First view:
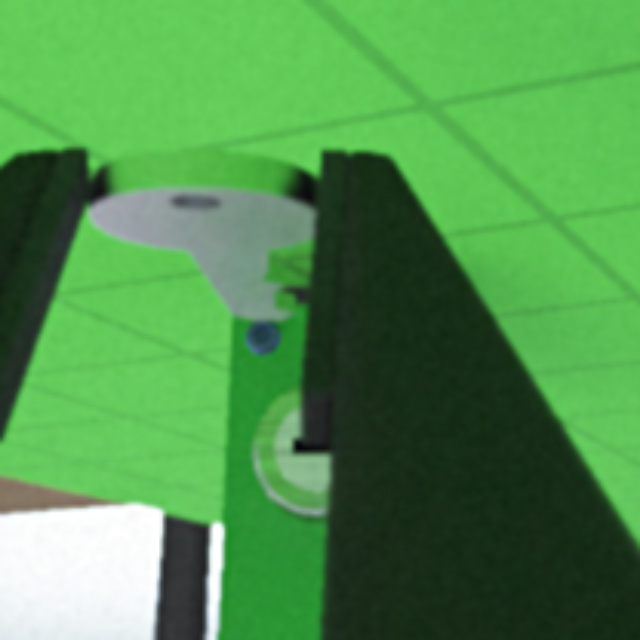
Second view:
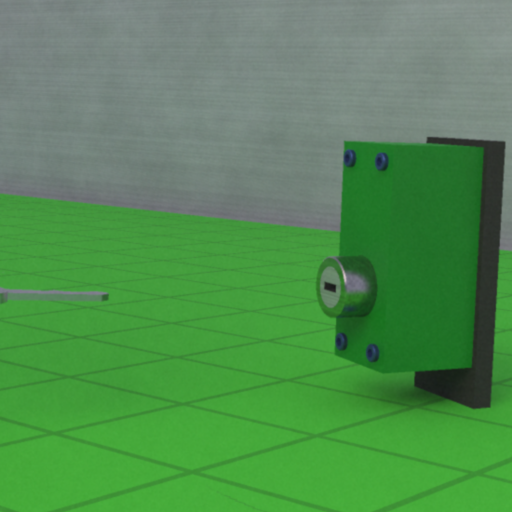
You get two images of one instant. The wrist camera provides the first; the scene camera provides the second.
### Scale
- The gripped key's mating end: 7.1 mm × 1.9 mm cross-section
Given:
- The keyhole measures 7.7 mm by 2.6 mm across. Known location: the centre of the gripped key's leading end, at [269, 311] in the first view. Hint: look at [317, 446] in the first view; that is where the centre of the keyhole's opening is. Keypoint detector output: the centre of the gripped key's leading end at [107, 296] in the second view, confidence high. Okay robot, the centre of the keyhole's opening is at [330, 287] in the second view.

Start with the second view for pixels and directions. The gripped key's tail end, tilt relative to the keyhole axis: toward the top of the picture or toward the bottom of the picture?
Up

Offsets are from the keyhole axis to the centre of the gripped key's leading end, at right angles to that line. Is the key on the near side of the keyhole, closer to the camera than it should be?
Yes

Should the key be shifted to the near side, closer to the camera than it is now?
No

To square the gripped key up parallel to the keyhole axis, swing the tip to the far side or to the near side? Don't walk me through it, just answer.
Near side

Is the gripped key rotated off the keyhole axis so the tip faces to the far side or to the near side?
Far side

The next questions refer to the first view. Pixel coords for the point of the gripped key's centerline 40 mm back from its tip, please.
[206, 201]

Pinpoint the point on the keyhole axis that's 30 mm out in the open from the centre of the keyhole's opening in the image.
[304, 404]

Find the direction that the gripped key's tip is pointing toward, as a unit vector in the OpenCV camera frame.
[0.05, 0.43, 0.90]

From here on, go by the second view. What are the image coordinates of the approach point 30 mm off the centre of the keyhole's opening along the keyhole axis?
[244, 289]

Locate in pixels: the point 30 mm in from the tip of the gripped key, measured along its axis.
[5, 294]

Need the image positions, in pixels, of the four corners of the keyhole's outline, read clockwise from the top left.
[324, 281], [336, 284], [336, 292], [324, 289]

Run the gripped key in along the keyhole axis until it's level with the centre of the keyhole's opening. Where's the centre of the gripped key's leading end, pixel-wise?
[331, 289]

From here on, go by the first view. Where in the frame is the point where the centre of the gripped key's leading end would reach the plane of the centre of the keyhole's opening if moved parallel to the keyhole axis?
[311, 443]

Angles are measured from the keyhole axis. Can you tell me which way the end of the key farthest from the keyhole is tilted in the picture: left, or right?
Left

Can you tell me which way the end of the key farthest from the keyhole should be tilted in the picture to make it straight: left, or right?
Right
